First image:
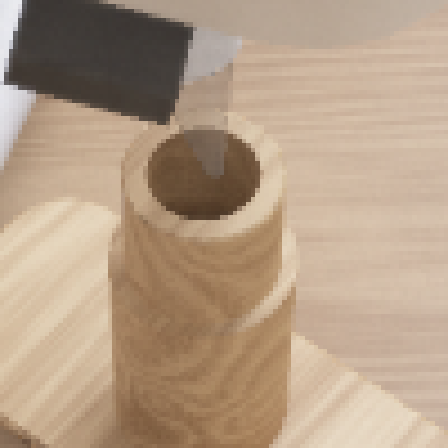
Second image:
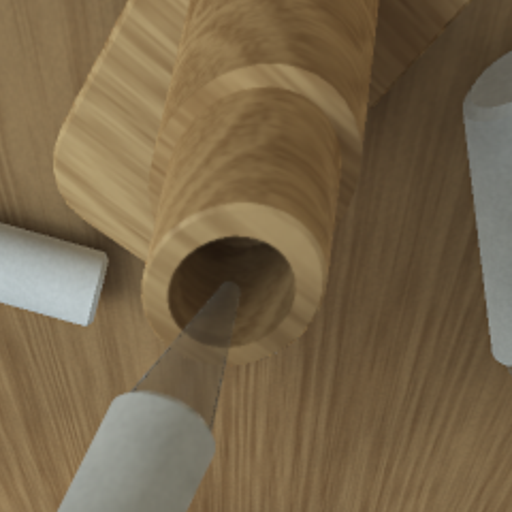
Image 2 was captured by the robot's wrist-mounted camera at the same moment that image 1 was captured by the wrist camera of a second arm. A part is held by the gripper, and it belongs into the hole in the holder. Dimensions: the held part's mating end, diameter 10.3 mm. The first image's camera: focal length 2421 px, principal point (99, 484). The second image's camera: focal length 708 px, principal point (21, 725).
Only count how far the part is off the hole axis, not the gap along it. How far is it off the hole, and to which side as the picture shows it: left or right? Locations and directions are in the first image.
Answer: 1 mm to the right
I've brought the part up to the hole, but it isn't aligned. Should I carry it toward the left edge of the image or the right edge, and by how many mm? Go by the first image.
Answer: The left edge, 1 mm
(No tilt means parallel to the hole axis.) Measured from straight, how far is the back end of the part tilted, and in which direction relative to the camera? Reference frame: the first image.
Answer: 17°, away from the camera
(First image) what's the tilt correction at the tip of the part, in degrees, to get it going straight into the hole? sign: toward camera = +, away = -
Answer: -17°
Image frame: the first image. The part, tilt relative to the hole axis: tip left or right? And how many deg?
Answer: 10° right
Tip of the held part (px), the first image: (214, 171)
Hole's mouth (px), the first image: (203, 173)
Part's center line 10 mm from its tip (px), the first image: (199, 102)
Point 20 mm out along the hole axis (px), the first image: (204, 64)
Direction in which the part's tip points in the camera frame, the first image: [0.20, 0.71, 0.67]
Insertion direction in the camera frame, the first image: [0.03, 0.49, 0.87]
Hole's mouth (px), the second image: (229, 296)
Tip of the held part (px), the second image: (231, 289)
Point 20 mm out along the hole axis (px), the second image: (203, 443)
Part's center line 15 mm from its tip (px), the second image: (171, 410)
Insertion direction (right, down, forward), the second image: [0.22, -0.93, 0.30]
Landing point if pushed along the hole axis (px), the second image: (231, 285)
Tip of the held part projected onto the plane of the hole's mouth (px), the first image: (214, 174)
